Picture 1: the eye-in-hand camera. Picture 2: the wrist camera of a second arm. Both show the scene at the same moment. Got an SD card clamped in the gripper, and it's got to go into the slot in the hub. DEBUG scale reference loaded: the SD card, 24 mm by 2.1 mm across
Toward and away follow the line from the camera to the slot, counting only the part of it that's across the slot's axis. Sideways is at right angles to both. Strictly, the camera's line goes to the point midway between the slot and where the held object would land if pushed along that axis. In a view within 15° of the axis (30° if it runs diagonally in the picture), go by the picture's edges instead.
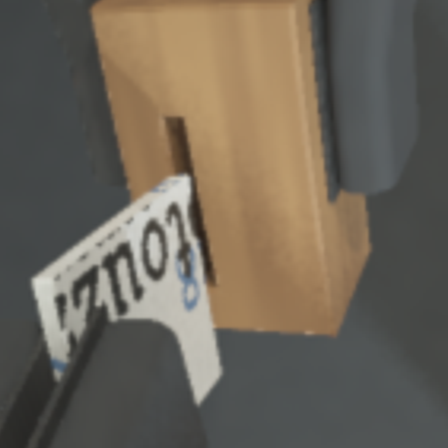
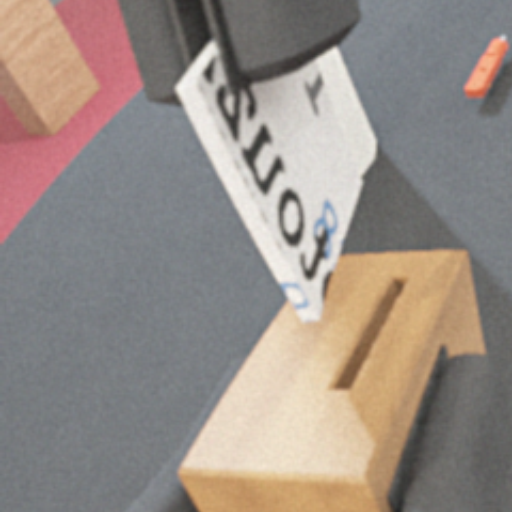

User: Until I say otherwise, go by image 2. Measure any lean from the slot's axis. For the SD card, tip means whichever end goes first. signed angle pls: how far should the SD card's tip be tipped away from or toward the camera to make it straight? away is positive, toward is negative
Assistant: -13°
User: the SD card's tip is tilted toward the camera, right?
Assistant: no
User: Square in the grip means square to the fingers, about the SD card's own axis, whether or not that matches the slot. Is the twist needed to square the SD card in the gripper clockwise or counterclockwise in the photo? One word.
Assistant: clockwise
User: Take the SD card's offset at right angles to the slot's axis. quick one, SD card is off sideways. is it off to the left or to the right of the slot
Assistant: to the left
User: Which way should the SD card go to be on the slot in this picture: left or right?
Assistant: right
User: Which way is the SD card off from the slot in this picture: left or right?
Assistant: left
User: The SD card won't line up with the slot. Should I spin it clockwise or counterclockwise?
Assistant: Spin it 4° clockwise.
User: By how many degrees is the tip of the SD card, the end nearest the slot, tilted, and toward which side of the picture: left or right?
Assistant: 9° to the right
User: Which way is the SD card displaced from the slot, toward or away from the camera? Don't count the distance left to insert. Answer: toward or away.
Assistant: away
